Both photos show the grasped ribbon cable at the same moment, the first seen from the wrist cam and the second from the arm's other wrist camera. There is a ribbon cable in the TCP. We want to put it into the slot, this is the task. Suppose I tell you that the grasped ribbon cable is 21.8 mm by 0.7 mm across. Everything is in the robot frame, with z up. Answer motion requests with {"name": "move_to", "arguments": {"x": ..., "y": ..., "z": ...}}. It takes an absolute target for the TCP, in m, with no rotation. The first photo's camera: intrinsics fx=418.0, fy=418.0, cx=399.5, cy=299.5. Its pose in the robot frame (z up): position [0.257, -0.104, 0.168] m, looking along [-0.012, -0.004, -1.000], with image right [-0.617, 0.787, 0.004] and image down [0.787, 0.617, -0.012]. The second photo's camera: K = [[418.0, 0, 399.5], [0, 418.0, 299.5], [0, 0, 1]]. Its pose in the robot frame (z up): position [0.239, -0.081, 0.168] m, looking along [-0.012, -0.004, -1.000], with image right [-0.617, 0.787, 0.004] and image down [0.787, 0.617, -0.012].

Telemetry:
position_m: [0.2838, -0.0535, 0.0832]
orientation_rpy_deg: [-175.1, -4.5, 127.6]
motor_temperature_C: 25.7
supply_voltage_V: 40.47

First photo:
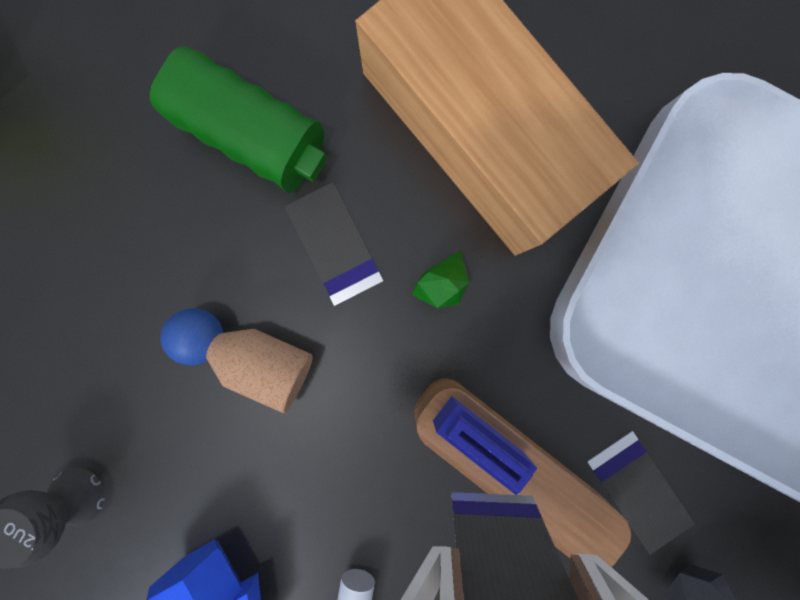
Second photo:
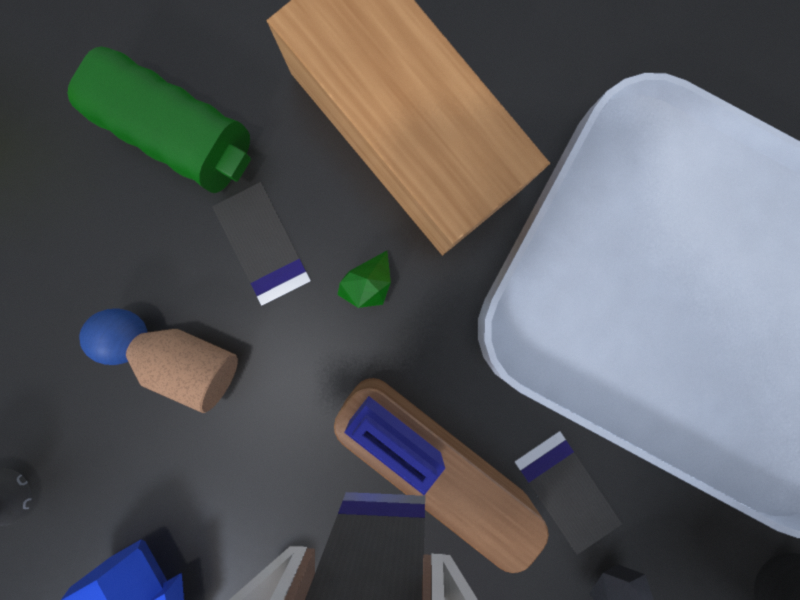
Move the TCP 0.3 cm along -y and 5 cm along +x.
{"name": "move_to", "arguments": {"x": 0.3338, "y": -0.0565, "z": 0.0832}}
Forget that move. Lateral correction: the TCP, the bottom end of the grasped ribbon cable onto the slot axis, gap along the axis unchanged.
{"name": "move_to", "arguments": {"x": 0.2775, "y": -0.0553, "z": 0.0832}}
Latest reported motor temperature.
25.7 C
